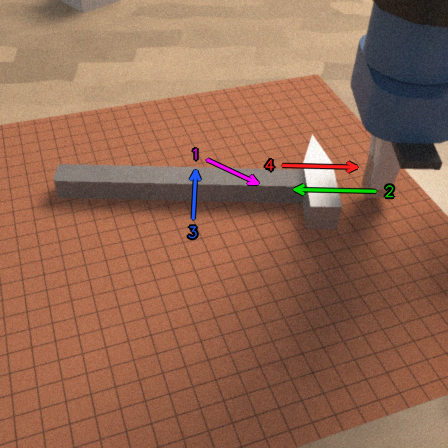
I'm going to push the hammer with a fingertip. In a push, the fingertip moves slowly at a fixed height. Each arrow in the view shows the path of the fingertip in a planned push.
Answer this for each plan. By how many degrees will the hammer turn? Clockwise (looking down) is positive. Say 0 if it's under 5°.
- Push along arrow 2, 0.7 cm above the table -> 0
